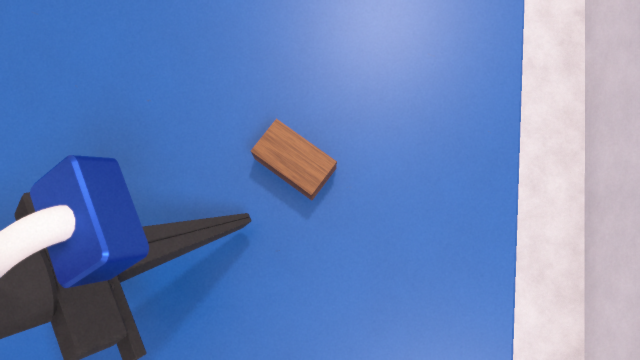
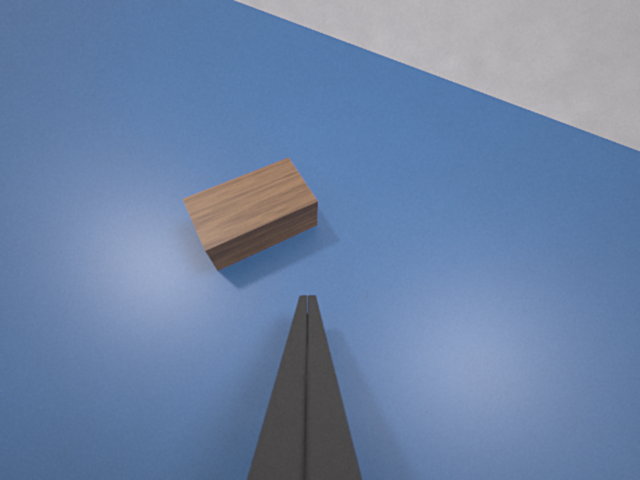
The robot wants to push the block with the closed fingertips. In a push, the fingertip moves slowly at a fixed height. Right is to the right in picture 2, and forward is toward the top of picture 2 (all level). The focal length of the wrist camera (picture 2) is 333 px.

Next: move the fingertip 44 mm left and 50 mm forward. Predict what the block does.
It slides, and turns clockwise by about 45° (seen from above).

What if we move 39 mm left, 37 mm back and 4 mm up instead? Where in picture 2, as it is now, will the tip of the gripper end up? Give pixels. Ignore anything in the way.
(190, 410)

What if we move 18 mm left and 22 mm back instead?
(258, 365)
